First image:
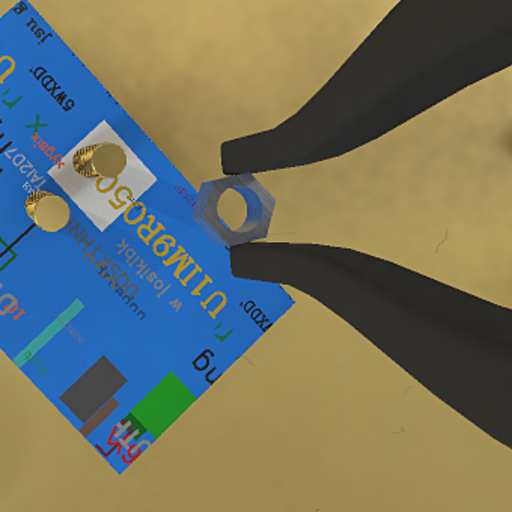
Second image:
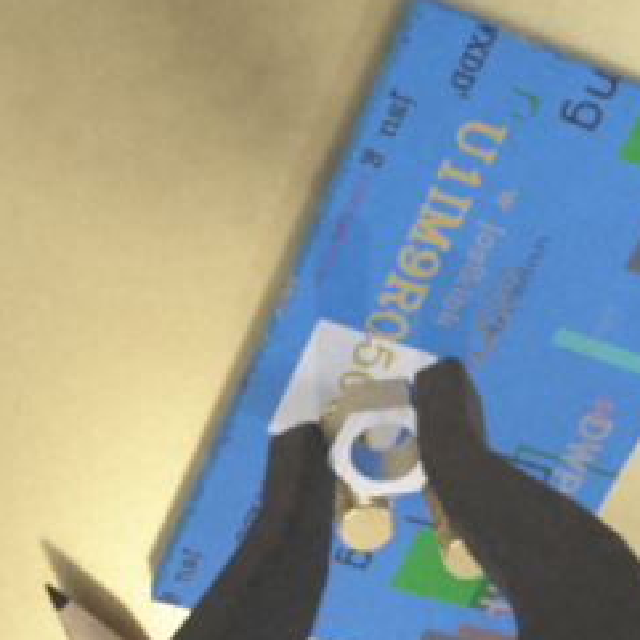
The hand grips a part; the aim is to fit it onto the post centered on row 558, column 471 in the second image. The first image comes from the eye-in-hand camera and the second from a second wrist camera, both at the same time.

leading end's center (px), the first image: (225,209)
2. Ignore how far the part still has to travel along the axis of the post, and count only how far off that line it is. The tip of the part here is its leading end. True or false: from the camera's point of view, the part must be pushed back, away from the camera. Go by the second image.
True
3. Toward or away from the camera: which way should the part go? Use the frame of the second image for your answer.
Away from the camera
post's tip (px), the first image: (51,213)
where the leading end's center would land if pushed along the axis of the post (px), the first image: (208,206)
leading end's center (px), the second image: (381,420)
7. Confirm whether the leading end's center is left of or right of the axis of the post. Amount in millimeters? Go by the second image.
6.0 mm left
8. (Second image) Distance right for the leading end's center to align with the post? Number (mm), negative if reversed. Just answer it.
6.0
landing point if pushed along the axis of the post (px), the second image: (370,382)
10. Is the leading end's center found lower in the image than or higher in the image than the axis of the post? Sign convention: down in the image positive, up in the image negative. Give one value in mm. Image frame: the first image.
-1.2
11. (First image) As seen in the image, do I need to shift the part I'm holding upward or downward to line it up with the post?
downward
